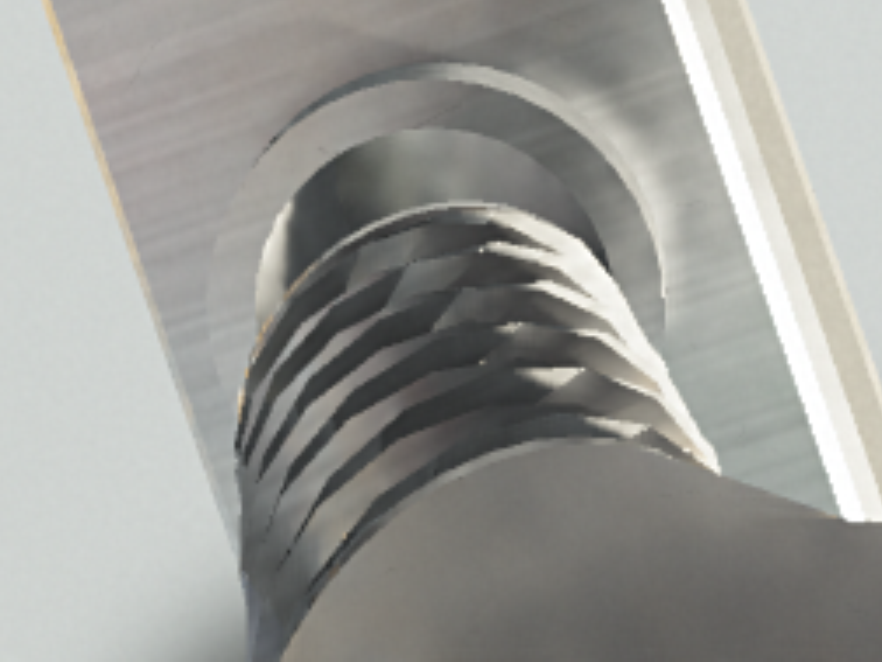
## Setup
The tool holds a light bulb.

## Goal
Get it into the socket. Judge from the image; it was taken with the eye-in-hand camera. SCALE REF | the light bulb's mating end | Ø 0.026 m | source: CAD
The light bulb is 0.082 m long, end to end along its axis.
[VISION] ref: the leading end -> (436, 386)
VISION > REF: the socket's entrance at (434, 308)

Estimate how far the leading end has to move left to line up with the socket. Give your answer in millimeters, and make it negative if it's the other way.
1.7
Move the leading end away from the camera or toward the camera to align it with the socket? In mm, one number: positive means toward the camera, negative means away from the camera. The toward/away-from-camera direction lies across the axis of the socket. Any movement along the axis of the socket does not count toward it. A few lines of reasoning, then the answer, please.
Leading end at (436, 386), socket at (434, 308)
Gap along the axis ≈ 13.5 mm
Pushed straight in, it lands at (465, 285)
Its miss has a component of 31.2 px toward the camera
Scale that way ≈ 13.53 px/mm
Offset = 31.2 / 13.53 = 2.3 mm
Answer: -2.3
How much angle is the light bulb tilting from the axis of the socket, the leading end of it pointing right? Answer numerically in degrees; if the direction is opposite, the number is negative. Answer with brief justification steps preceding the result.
Leading end at (436, 386)
20 mm back along its center line: (509, 618)
If it were straight, that would be at (374, 605)
The difference has a component of 134.6 px right
At about 19.93 px/mm, that's 134.6 / 19.93 = 6.8 mm
Its back end leans asin(6.8 / 20) = 20° that way, so its leading end points left
Answer: -20
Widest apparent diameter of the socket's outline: 364 px
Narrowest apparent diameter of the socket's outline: 354 px
